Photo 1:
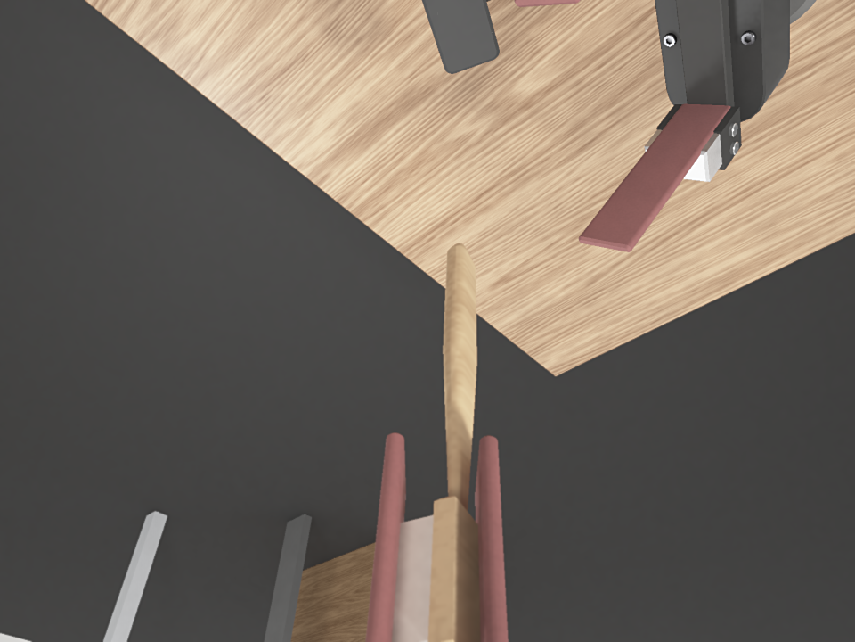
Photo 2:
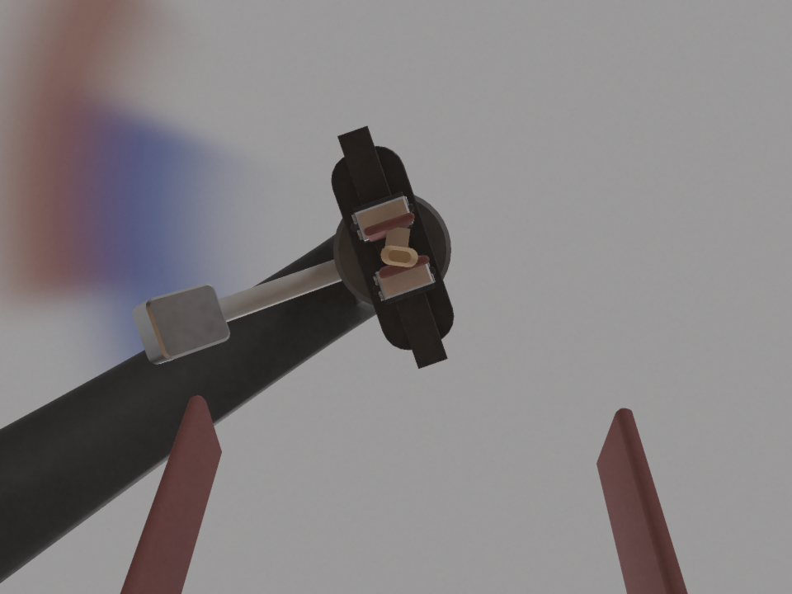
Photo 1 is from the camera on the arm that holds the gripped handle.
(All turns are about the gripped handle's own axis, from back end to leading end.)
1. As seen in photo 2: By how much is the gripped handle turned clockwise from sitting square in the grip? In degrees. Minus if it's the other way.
26.8
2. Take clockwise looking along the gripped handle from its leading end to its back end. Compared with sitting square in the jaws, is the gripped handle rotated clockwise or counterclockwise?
clockwise
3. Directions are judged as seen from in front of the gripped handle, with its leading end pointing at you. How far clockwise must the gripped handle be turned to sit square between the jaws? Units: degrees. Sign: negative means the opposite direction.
-26.8
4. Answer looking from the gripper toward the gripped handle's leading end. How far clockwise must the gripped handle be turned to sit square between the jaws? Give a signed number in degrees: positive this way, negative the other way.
26.8
